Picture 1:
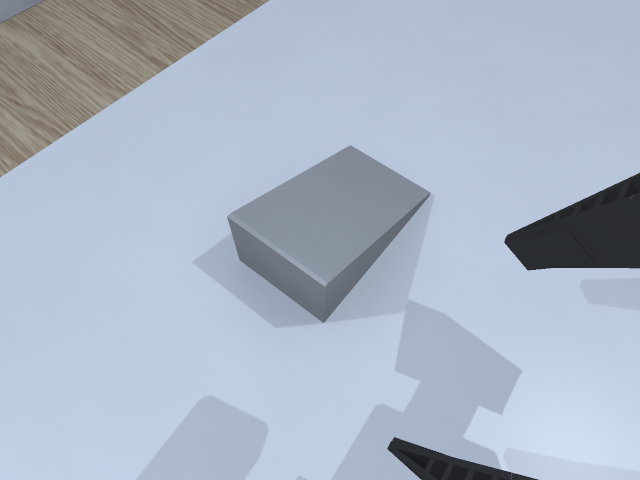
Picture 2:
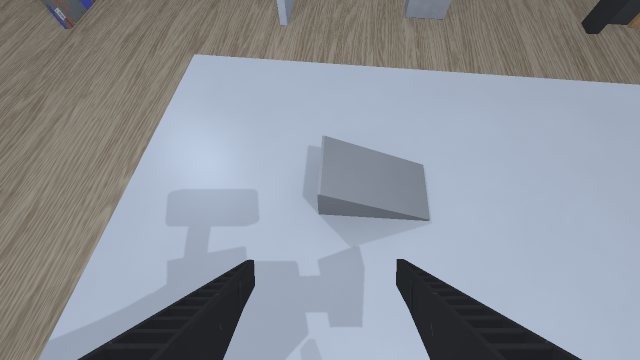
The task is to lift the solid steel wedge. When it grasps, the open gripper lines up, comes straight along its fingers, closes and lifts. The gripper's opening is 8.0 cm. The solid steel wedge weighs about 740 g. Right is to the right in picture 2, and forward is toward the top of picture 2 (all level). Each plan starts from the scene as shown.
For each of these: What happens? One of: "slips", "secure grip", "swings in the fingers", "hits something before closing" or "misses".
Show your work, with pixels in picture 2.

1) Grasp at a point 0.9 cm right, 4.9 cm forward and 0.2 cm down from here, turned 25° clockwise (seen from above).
Open fingertips: (285, 173) and (397, 219)
Their height above the table: 4.7 cm
Way in: clear.
Between the pads: nothing. They close 0.7 cm short of it.
Answer: misses

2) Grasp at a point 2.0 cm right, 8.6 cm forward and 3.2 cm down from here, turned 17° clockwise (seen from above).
Open fingertips: (302, 157) and (397, 181)
Their height above the table: 1.7 cm
Way in: a finger hits the solid steel wedge at (395, 190).
Answer: hits something before closing

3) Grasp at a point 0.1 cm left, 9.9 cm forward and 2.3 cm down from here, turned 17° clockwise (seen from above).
Open fingertips: (276, 138) and (371, 161)
Their height above the table: 2.6 cm
Way in: a finger hits the solid steel wedge at (369, 171).
Answer: hits something before closing
